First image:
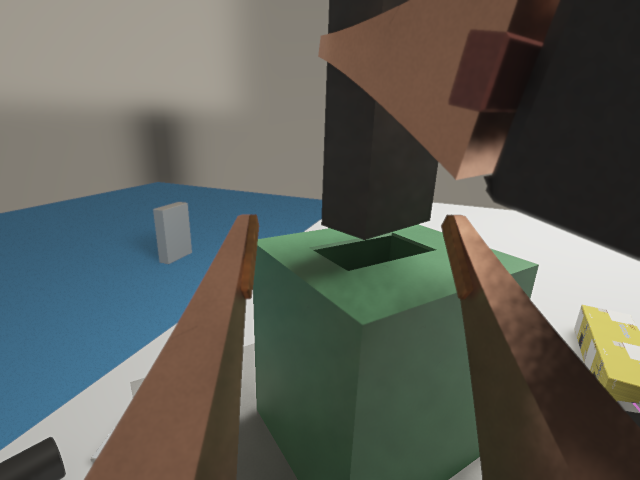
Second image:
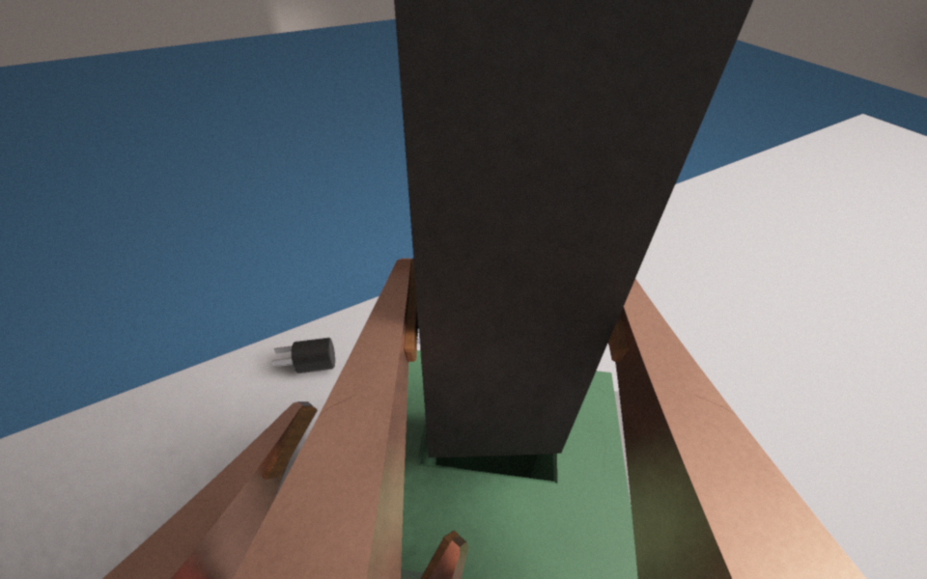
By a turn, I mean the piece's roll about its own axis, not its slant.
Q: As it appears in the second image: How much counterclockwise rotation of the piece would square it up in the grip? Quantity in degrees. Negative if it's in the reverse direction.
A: -3
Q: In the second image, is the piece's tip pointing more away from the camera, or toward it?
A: Away
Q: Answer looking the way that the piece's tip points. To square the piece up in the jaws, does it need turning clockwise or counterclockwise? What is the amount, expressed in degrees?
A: Clockwise, 3°
